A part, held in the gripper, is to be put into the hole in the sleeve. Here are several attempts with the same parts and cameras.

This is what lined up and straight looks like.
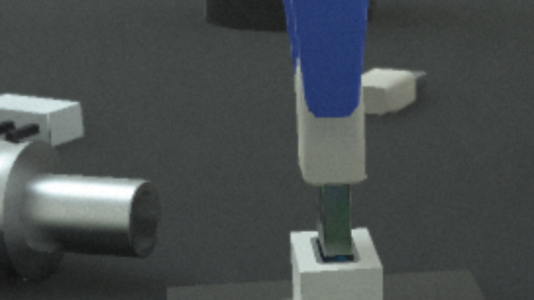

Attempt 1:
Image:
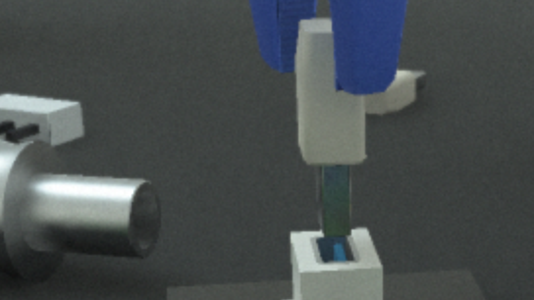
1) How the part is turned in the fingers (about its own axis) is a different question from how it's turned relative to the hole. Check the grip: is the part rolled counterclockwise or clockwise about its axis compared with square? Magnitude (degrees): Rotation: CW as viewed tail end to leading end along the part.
27 deg clockwise

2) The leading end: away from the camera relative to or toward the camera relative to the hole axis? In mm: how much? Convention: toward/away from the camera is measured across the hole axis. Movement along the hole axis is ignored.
0.2 mm toward

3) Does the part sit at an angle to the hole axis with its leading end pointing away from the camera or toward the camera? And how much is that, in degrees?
0 deg

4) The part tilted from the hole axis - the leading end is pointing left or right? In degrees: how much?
0 deg
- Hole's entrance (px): (334, 249)

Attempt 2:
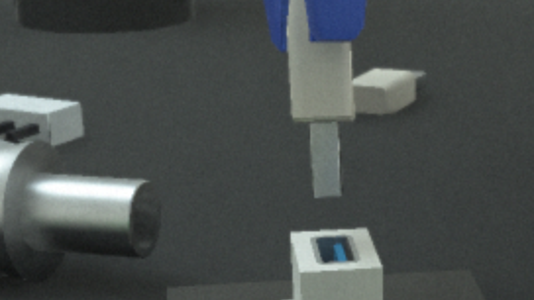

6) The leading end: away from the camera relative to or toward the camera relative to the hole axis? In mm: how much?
2.9 mm away

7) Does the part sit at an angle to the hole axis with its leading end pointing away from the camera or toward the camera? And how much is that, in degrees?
15 deg toward

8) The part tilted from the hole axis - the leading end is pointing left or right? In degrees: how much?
1 deg right
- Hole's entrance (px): (334, 249)

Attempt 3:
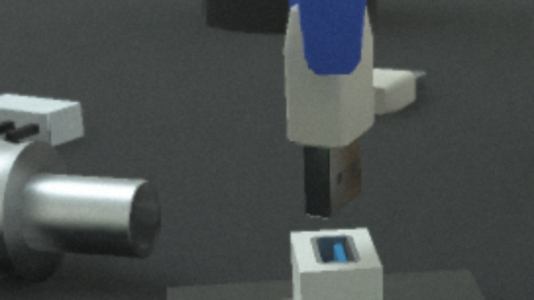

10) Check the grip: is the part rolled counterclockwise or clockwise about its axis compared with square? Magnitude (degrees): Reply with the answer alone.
30 deg clockwise

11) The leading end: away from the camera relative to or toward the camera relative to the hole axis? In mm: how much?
2.0 mm toward

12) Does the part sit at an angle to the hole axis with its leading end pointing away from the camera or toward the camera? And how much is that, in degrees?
6 deg away

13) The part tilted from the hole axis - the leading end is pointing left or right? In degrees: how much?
0 deg
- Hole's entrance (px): (334, 249)

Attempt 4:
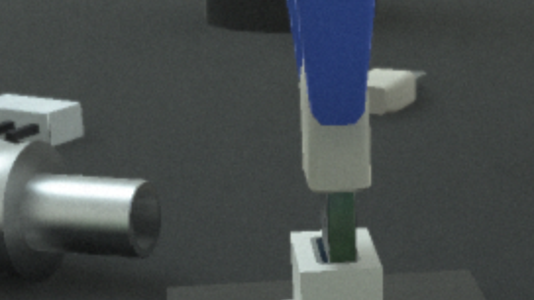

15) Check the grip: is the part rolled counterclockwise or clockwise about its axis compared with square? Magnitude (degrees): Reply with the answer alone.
0 deg

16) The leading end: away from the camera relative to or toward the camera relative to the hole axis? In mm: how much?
2.8 mm toward

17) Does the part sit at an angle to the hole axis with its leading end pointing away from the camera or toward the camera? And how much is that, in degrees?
1 deg away

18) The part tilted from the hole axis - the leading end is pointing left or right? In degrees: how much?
0 deg
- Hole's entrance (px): (334, 249)
